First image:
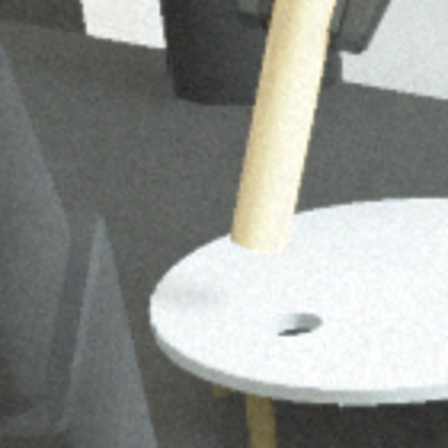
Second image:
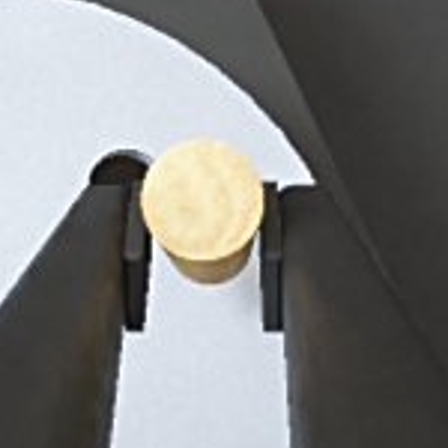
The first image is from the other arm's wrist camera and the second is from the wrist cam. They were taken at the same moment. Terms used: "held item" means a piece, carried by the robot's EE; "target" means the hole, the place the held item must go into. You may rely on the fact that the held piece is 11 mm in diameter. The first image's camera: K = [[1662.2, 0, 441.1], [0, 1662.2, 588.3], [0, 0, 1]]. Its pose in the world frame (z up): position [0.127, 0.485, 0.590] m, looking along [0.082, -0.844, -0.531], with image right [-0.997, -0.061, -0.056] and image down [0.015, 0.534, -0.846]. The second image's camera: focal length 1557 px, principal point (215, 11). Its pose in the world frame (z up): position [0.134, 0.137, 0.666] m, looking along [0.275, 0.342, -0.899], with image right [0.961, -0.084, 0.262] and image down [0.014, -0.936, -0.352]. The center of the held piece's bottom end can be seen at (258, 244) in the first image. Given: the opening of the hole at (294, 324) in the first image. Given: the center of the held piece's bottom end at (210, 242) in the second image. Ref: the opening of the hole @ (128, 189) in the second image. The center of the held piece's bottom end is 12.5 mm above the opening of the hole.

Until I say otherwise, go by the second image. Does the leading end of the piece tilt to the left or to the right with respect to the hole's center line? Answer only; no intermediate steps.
right
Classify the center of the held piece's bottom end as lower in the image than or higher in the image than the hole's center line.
lower
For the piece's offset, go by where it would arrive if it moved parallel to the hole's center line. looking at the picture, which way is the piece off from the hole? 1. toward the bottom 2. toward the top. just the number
1
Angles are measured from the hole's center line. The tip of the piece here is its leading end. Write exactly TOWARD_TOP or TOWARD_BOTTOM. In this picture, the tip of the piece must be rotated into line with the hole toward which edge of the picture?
TOWARD_BOTTOM
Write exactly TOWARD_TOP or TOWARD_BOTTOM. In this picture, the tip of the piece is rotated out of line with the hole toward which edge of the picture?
TOWARD_TOP
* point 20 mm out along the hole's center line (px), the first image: (283, 224)
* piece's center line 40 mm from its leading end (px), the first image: (298, 36)
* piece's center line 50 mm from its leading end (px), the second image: (204, 208)
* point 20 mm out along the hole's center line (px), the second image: (163, 149)
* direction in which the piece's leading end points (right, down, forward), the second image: [0.01, 0.21, 0.98]
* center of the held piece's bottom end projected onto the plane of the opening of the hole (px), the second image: (186, 262)
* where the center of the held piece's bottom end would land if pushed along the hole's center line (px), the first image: (265, 304)
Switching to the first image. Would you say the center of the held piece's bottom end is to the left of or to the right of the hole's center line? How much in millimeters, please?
left, 5 mm
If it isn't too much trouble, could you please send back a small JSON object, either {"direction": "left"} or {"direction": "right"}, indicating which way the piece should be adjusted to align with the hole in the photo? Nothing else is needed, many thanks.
{"direction": "right"}
